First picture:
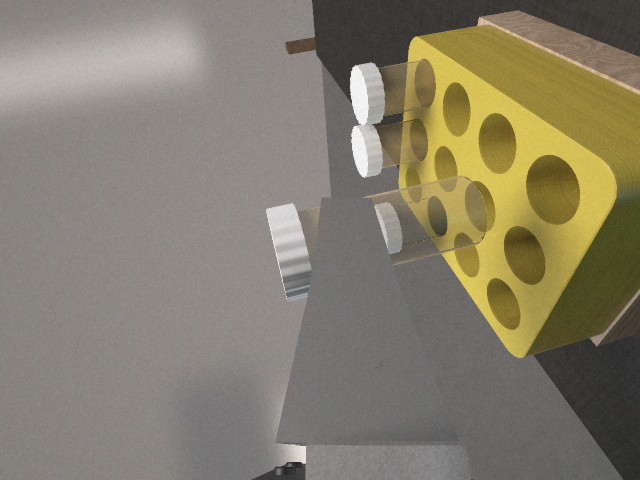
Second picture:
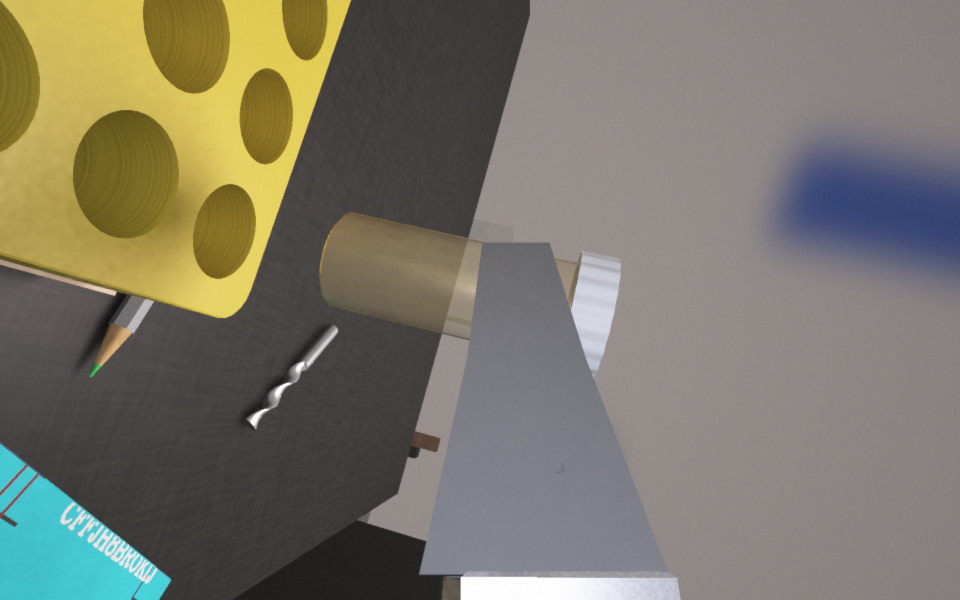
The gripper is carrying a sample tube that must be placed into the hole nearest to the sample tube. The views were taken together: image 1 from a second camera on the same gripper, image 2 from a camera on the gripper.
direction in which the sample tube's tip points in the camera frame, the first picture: [0.97, -0.23, 0.12]
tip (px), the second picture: (340, 259)
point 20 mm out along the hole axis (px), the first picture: (502, 201)
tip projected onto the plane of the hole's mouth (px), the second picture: (227, 232)
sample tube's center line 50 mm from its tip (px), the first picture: (337, 240)
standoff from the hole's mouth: 34.1 mm
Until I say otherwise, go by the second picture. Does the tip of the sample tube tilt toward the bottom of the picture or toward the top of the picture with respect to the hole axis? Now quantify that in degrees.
0 degrees
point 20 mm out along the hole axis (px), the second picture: (292, 247)
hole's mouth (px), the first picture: (550, 190)
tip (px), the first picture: (468, 210)
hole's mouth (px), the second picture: (227, 232)
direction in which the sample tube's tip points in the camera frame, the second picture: [-0.97, -0.23, 0.12]
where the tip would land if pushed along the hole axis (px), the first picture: (550, 190)
